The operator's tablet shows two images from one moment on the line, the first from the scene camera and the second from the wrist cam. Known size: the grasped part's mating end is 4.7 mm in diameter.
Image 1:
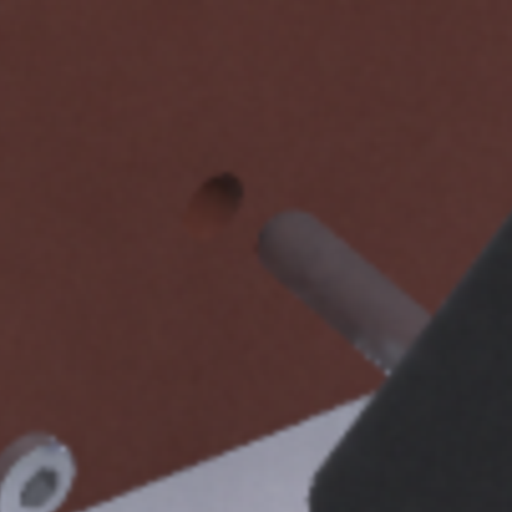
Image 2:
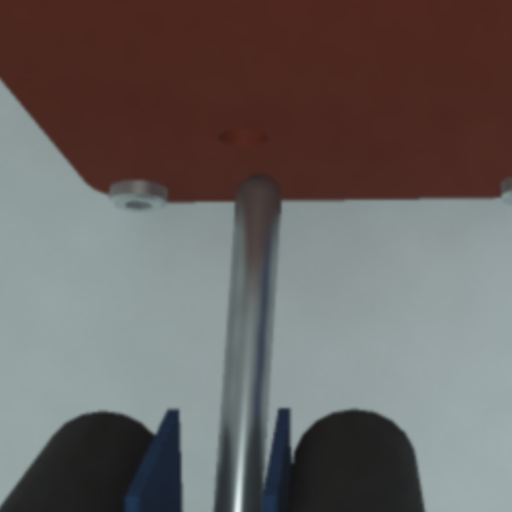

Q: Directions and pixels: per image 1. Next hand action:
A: Swing the grasped part's tail end 2.5° toward the top of the picture, pivoting on its tip. Shift the grasped part 1.2 mm toward the bottom of the picture and 1.3 mm to the near side. Then guide it straight in.
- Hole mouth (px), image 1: (213, 206)
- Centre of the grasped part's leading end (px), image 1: (271, 228)
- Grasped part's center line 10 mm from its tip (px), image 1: (363, 306)
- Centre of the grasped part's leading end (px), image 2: (260, 175)
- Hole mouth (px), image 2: (243, 138)
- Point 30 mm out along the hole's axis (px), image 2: (236, 433)
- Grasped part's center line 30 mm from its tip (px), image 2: (240, 475)
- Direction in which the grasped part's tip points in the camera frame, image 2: [0.05, -0.98, 0.20]
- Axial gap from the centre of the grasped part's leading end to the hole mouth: 4.0 mm
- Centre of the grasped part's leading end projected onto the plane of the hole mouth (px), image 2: (261, 138)
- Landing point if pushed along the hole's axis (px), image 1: (234, 200)

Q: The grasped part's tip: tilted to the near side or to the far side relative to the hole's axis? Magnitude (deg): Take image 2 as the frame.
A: Near side, 1.3°
